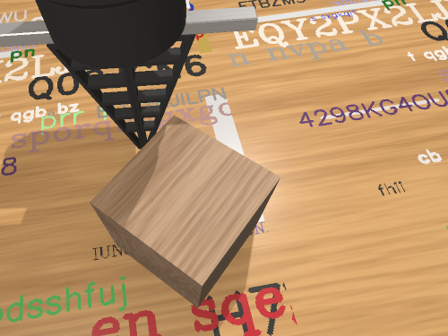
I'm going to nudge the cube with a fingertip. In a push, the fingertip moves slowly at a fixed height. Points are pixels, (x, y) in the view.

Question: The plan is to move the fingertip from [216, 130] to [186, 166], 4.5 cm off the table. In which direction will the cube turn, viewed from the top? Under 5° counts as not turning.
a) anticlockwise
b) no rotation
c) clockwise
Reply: a
